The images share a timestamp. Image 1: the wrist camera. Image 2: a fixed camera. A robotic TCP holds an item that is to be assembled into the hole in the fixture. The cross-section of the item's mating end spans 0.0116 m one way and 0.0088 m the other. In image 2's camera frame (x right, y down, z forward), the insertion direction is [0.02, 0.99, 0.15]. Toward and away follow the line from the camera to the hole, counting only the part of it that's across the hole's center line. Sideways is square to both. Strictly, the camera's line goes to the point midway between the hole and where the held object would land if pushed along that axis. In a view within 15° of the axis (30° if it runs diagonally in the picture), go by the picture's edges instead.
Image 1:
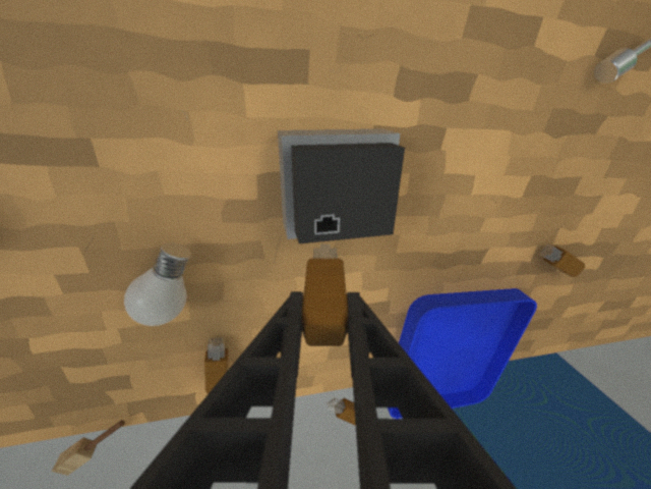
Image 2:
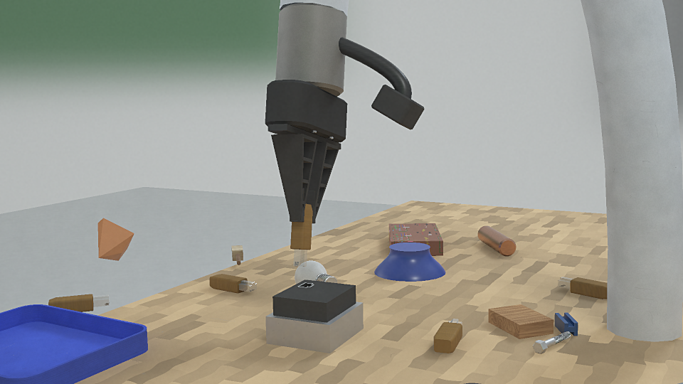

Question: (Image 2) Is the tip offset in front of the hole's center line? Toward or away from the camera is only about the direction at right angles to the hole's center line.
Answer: no

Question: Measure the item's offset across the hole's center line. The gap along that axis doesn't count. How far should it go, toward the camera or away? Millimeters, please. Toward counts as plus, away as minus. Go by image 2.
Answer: +8 mm

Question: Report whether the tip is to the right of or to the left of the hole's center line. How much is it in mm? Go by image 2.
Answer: 5 mm left

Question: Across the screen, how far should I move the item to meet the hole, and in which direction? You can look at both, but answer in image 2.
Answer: 5 mm to the right

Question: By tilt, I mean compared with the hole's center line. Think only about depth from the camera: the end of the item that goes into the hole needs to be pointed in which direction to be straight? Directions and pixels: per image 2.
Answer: Away from the camera

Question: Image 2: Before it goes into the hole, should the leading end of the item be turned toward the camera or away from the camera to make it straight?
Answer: away

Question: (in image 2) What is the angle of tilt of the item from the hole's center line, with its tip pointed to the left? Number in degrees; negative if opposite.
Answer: +4
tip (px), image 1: [325, 253]
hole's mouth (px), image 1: [327, 226]
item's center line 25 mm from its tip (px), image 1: [325, 282]
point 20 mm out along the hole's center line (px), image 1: [336, 242]
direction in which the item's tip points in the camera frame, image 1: [0.00, -0.50, 0.86]
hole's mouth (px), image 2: [305, 285]
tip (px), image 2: [299, 266]
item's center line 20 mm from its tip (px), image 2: [300, 243]
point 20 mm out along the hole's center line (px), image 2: [305, 263]
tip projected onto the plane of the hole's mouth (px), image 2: [300, 282]
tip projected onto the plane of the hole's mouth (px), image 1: [319, 240]
